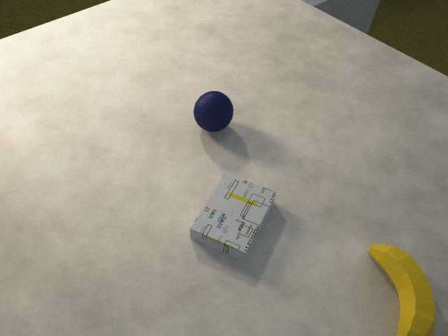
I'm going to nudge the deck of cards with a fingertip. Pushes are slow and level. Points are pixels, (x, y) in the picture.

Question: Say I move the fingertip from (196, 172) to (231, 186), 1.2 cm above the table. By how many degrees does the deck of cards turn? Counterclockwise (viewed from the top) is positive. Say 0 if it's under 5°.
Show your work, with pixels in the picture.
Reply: In the picture, it goes mostly right.
The center of mass is at (234, 214).
The push's line passes above the center of mass.
Pushing right, above the center of mass, turns it clockwise.
Answer: -21
